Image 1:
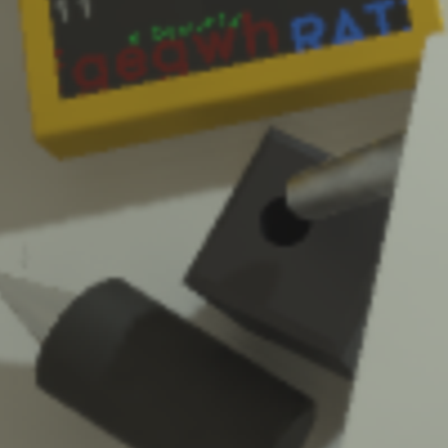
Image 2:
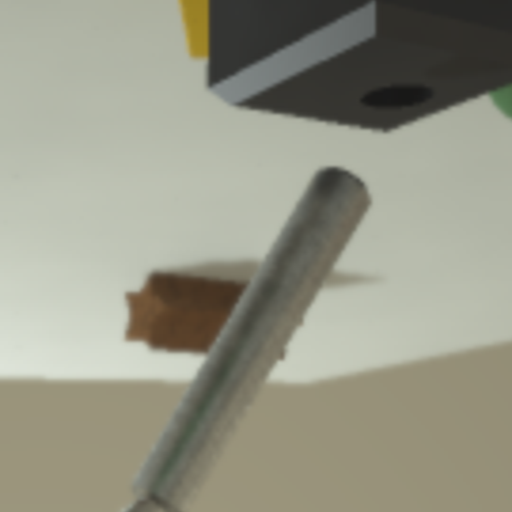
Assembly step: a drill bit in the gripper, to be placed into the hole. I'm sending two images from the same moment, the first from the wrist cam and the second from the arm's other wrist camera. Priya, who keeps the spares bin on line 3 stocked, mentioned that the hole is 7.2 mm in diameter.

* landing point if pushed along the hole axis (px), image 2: (349,101)

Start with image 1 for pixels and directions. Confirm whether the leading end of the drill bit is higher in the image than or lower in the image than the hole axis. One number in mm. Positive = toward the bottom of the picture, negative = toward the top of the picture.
-1.6

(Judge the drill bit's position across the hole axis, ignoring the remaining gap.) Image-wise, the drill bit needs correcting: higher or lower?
Lower
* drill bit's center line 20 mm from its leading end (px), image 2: (243,355)
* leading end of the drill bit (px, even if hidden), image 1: (308,195)
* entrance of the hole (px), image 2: (397,96)

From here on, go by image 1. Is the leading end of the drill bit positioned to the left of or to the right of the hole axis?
right

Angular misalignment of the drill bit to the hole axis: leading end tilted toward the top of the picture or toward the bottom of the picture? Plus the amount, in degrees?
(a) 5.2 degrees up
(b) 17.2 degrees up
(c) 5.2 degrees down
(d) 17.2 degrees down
a

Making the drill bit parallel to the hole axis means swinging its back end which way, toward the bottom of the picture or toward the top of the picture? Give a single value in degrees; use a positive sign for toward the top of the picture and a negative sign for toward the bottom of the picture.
5.2
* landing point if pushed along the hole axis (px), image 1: (318,210)
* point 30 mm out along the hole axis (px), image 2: (380,407)

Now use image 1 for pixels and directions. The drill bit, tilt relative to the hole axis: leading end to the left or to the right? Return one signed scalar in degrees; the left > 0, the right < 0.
31.2

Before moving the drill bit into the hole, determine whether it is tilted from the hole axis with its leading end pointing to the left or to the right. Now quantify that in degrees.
left, 31.2 degrees
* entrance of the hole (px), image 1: (285,221)
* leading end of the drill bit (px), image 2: (345,183)
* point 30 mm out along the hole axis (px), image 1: (234,158)
